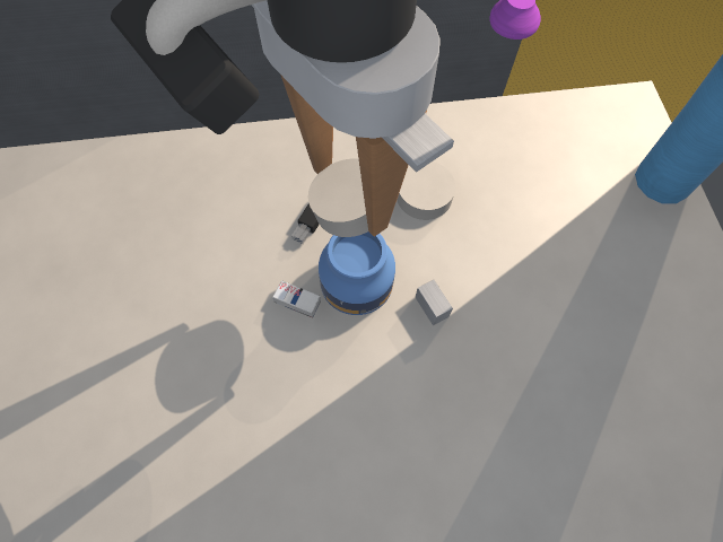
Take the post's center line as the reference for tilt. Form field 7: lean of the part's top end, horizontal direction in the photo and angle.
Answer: Left, 14°
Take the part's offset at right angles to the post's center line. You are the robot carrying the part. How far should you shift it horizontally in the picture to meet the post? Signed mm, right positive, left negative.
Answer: +3.8 mm
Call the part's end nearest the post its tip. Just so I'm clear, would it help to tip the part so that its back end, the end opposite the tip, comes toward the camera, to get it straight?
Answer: Yes
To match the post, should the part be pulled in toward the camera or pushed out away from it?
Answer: Pulled in
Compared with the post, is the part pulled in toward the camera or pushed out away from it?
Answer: Pushed out
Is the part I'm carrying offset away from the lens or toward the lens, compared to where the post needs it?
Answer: It's offset away from the lens.
